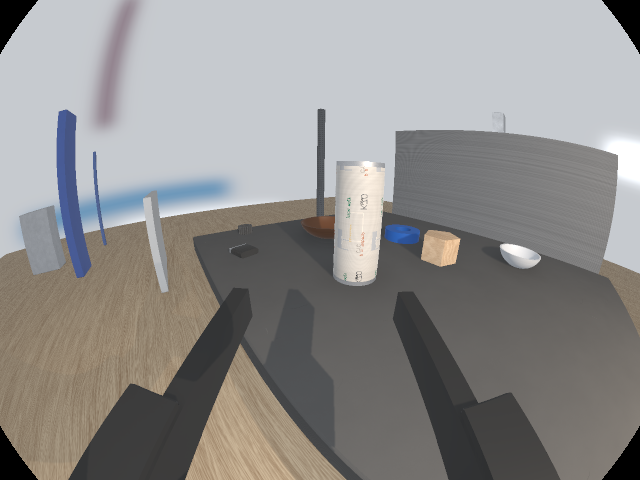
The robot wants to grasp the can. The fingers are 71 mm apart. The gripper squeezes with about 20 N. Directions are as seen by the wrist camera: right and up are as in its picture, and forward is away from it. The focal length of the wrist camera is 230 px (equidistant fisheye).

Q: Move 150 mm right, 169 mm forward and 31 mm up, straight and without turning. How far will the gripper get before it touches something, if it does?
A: All the way
